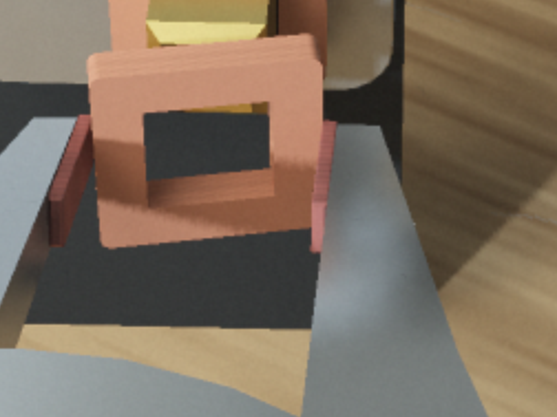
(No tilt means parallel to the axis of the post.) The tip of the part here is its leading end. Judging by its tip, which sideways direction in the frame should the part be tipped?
Right
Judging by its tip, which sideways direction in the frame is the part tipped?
Left
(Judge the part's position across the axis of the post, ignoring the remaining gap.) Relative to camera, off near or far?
Far
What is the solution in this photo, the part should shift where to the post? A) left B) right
A
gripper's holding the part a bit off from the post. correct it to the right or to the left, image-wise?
to the left
